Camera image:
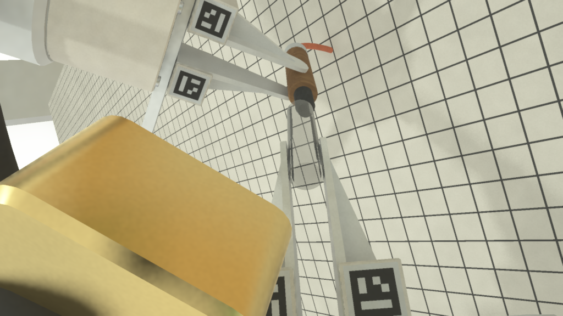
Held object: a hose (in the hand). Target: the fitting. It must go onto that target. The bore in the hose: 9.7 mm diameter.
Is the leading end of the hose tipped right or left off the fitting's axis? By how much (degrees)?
Right, 1 degree
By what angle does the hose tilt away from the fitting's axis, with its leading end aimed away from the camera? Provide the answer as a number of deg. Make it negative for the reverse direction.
4
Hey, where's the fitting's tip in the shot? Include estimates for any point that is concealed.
(305, 110)
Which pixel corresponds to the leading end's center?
(300, 111)
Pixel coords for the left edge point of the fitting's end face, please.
(298, 111)
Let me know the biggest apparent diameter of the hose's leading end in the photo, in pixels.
26 px
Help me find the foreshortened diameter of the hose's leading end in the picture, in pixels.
24 px
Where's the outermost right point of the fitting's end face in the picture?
(313, 109)
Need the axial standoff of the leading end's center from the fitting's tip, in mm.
1 mm
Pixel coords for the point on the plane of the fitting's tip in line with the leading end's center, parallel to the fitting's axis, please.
(300, 110)
